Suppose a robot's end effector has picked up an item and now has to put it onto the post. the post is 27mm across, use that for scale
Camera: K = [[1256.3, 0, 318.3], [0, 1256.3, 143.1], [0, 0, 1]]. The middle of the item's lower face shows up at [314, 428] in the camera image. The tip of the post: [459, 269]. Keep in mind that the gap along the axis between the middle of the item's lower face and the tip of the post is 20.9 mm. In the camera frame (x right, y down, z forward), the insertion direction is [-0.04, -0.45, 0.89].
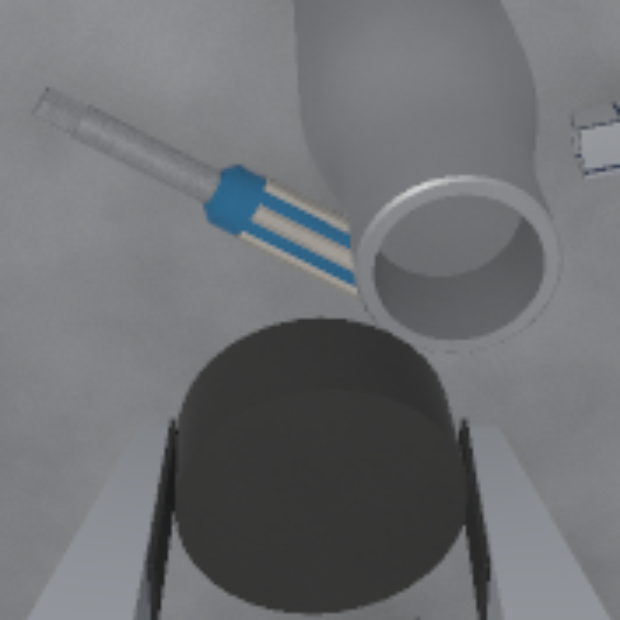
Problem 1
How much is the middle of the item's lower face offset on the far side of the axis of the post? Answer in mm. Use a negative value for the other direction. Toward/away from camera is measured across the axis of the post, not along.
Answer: +5
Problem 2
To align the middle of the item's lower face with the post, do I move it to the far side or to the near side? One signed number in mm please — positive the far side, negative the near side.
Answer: -5
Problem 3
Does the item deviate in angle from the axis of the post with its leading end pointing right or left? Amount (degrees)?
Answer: left, 2 degrees
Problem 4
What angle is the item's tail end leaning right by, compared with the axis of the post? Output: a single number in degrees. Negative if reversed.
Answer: +2
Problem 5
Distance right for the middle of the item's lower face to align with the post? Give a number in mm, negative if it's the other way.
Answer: +20
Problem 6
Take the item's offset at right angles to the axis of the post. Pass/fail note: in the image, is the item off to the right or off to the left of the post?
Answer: Off to the left
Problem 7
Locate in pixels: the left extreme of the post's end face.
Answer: [359, 284]
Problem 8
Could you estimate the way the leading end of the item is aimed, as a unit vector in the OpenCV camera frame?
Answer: [-0.08, -0.45, 0.89]
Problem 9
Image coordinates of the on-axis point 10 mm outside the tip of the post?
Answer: [470, 314]
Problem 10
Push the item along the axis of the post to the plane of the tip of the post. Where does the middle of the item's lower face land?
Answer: [308, 324]
